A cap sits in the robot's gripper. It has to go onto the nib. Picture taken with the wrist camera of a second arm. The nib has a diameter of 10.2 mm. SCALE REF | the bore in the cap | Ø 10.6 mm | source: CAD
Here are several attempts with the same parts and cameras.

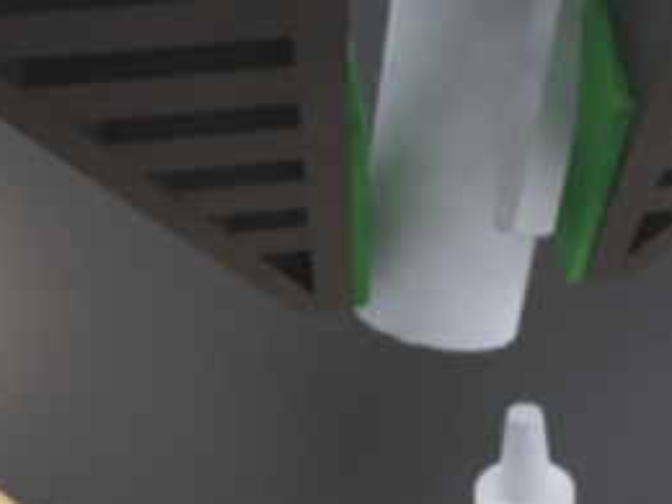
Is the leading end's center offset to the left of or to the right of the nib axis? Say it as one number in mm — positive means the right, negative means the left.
-7.6
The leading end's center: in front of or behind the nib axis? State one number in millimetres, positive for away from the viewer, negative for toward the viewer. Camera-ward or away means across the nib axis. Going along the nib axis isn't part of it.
0.7
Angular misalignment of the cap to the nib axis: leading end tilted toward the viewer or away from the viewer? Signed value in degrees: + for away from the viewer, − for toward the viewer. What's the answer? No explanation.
-10.8
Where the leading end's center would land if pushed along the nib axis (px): (439, 411)

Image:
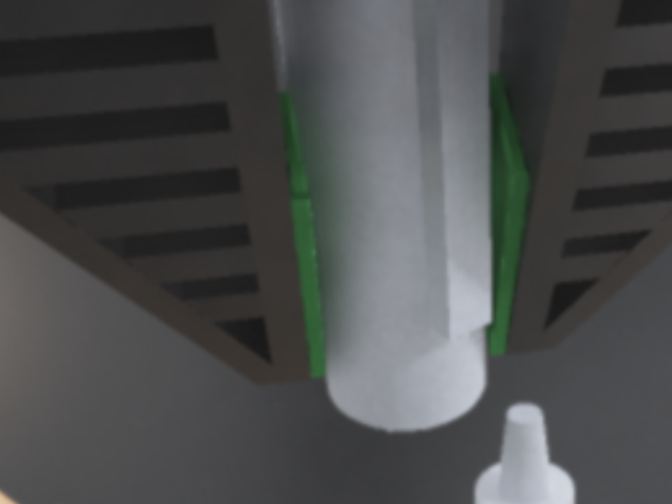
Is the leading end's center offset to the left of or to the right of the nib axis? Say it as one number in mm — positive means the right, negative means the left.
-10.3
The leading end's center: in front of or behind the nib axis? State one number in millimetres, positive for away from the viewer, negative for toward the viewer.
2.4
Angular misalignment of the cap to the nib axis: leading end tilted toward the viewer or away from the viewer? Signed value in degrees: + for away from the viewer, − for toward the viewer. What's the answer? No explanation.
5.4
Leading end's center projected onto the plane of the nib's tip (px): (408, 402)

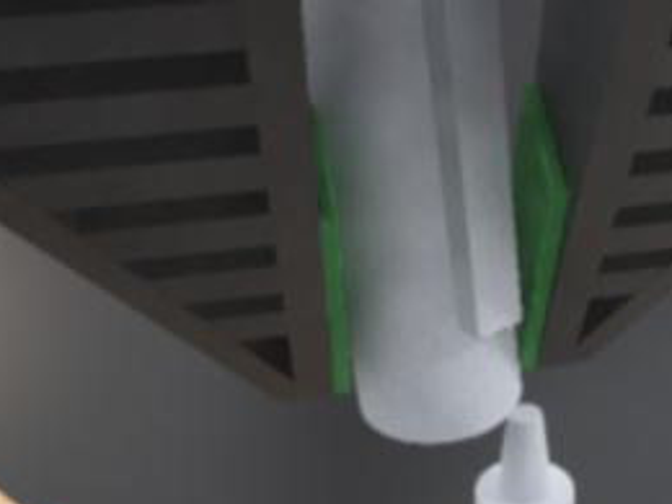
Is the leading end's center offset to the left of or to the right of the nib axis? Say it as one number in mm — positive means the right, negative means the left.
-7.3
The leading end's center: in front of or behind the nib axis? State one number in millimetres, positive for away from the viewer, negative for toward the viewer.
-1.3
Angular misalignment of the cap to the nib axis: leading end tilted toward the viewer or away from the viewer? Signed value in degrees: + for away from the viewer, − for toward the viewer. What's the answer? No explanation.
0.8
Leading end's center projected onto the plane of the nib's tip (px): (442, 423)

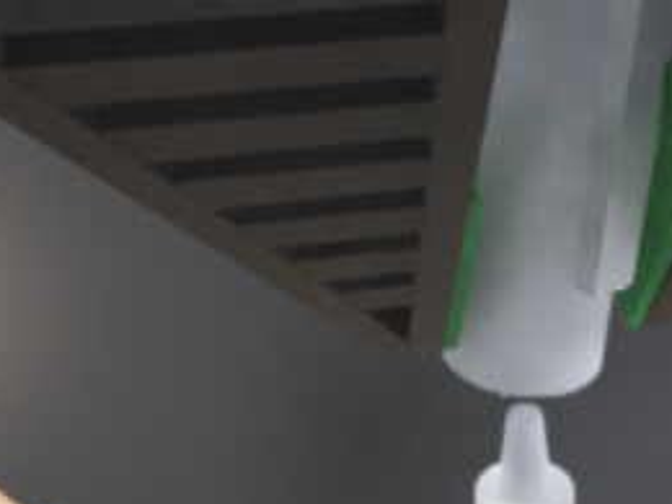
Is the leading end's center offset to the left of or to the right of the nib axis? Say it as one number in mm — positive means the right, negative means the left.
-0.3
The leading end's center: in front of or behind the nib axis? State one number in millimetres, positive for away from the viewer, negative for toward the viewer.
1.5
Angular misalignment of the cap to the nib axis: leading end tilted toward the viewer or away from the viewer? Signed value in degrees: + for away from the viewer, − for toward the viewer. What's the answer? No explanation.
-1.6
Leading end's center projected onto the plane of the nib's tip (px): (521, 403)

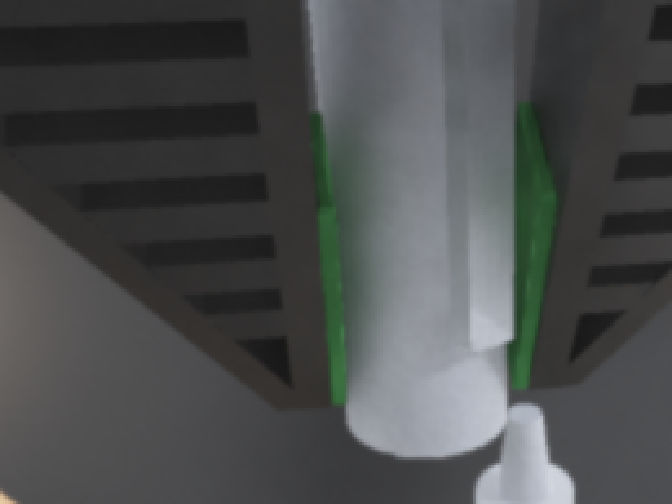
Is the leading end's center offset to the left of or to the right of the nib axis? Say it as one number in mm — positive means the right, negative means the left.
-8.5
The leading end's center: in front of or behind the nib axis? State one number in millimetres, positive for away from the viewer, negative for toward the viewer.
-1.5
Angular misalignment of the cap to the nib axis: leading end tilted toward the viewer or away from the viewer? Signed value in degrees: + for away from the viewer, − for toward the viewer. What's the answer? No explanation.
-5.5
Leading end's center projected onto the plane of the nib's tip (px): (428, 426)

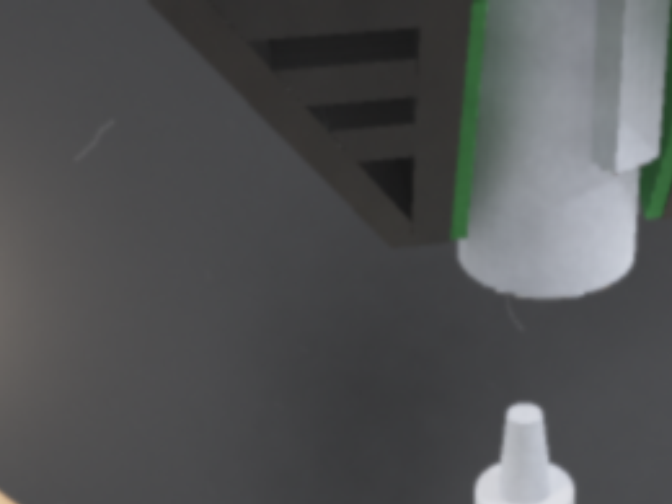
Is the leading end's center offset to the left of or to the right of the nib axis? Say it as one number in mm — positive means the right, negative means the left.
1.7
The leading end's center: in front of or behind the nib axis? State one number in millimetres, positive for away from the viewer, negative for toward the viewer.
-0.7
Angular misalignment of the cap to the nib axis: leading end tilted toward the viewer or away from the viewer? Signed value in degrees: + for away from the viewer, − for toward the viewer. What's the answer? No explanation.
0.0
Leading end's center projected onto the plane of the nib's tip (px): (543, 418)
